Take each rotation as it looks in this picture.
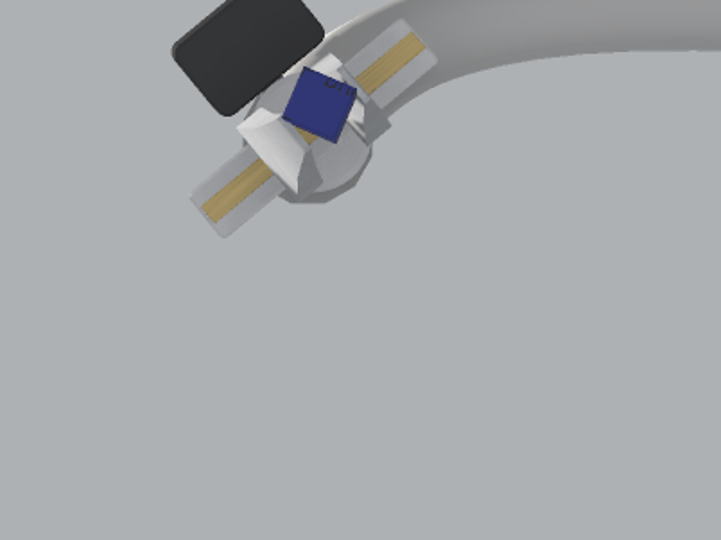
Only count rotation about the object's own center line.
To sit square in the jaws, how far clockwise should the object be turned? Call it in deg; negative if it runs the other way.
27
